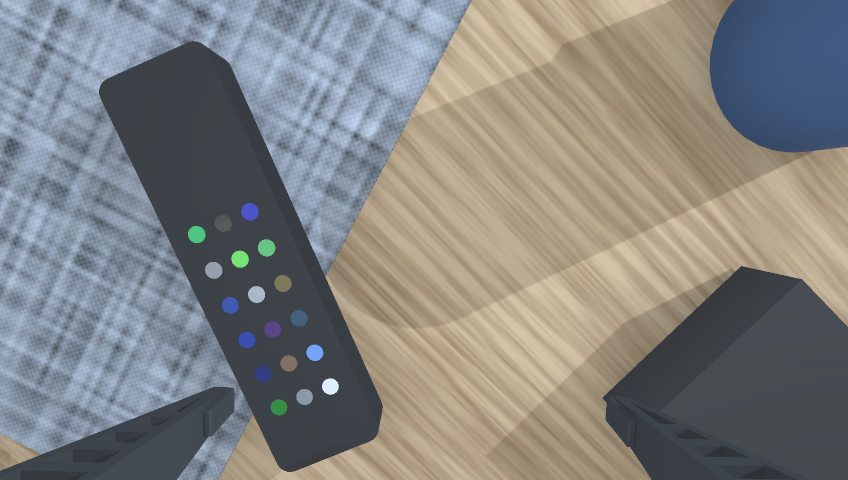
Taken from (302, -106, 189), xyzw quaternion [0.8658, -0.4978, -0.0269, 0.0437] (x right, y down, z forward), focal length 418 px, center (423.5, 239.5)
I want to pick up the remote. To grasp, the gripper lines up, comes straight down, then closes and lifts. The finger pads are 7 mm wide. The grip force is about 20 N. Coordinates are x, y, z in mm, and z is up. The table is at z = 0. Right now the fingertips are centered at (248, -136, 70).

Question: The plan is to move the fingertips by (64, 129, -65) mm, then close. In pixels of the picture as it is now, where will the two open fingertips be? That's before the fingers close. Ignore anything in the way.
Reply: (104, 53) and (364, 59)

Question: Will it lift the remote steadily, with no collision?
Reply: No
